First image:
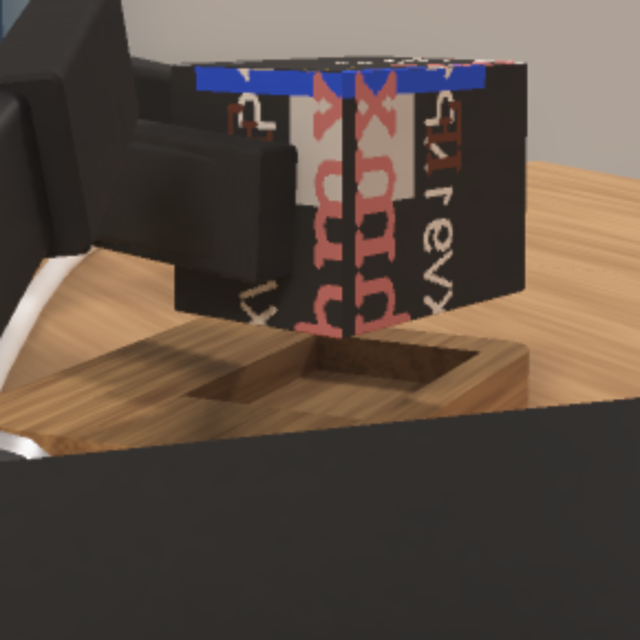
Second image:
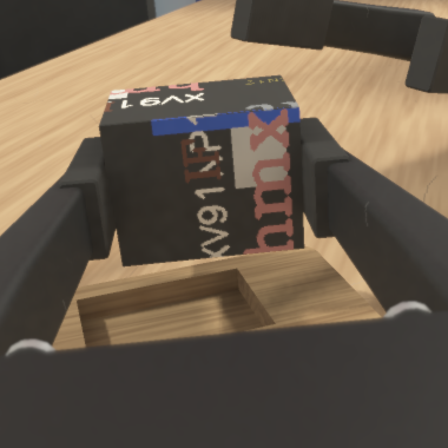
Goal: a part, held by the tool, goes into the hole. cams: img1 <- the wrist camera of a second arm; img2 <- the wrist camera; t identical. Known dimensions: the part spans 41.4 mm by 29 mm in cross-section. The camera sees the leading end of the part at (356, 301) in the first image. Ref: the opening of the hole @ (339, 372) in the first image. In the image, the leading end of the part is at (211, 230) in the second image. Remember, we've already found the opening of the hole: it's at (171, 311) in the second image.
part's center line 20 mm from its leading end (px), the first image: (356, 158)
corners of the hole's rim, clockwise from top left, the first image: (180, 395), (316, 333), (482, 351), (368, 420)
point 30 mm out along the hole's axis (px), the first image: (340, 175)
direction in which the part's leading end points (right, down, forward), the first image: [-0.01, 0.99, 0.14]
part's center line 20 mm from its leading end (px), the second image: (203, 153)
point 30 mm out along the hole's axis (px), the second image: (157, 193)
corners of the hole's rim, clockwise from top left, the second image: (76, 300), (237, 268), (275, 323), (89, 365)
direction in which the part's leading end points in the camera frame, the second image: [0.08, 0.89, 0.45]
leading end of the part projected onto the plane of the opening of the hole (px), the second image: (215, 282)
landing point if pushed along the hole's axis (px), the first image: (356, 402)

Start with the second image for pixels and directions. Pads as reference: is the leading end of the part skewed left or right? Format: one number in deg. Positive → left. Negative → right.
0

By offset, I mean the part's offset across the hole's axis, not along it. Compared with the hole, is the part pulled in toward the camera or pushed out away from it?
Pushed out

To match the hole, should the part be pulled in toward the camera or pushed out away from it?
Pulled in

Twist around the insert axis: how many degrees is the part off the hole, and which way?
13°, clockwise

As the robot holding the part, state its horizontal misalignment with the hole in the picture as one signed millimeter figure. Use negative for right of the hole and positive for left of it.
-11.5 mm
